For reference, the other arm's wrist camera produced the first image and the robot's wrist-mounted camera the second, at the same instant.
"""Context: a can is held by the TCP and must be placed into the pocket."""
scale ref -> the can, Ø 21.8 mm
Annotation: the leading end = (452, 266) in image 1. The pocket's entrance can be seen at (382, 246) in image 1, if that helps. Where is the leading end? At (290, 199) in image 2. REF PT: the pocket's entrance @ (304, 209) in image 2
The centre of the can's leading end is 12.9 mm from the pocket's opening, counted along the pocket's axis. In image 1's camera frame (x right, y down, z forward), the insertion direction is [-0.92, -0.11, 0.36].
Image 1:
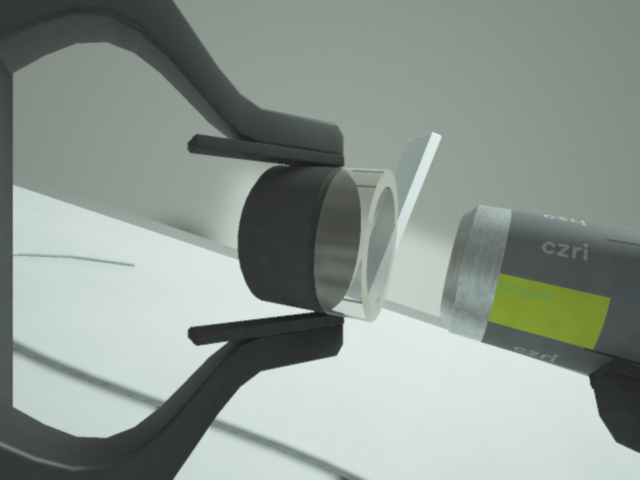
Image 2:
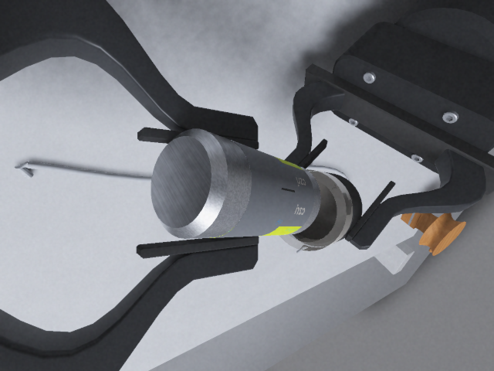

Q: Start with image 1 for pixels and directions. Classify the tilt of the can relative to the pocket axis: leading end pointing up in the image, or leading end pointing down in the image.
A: up
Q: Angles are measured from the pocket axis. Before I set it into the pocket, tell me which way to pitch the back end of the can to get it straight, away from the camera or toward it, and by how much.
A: Away from the camera by 3°
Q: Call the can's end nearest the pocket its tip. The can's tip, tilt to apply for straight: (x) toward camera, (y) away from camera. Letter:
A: x
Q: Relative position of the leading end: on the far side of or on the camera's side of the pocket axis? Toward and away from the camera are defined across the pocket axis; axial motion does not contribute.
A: camera's side
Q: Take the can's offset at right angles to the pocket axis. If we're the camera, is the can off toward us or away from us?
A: toward us
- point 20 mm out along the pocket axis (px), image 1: (497, 260)
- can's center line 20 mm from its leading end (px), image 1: (593, 298)
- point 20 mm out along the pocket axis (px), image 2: (278, 213)
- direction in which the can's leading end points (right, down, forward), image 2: [0.60, 0.12, 0.79]
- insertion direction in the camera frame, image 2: [0.57, 0.02, 0.82]
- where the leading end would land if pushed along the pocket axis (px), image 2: (306, 198)
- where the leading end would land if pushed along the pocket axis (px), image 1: (377, 256)
